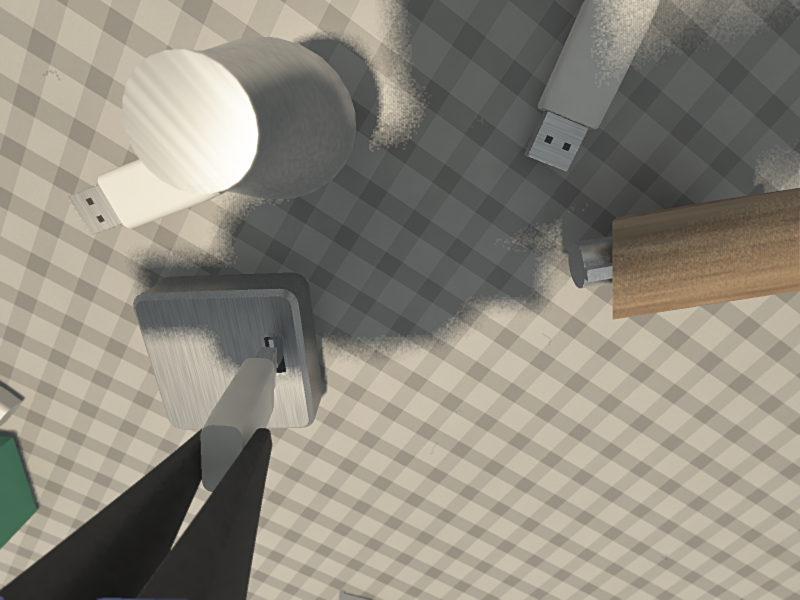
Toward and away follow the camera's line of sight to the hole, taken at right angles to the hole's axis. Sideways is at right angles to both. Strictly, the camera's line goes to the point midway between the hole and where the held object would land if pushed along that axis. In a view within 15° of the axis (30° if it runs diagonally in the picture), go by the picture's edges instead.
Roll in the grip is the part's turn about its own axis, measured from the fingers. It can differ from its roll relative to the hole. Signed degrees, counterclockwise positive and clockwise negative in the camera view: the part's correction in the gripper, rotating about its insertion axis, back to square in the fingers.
6°

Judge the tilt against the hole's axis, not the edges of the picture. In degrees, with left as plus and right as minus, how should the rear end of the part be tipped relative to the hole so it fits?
+2°

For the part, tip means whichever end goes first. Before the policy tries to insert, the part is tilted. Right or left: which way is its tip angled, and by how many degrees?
Left, 2 degrees

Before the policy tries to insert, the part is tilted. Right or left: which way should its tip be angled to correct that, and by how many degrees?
Right, 2 degrees

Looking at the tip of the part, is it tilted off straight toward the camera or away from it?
Away

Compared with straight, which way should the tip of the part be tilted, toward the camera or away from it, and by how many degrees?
Toward the camera, 8°

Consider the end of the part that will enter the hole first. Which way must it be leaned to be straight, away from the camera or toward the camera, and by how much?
Toward the camera, 8°

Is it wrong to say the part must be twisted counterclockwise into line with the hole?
No
